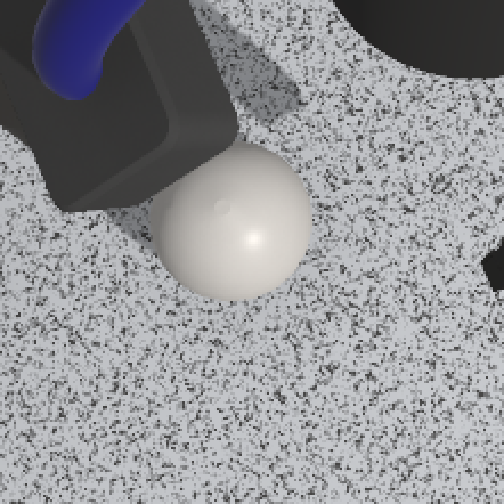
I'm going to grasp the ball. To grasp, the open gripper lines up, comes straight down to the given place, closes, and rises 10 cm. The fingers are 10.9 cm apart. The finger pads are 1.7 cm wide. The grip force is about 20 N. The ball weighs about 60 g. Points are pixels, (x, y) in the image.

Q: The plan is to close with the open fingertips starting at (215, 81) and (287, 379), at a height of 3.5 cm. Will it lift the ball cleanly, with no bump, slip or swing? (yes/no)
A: yes
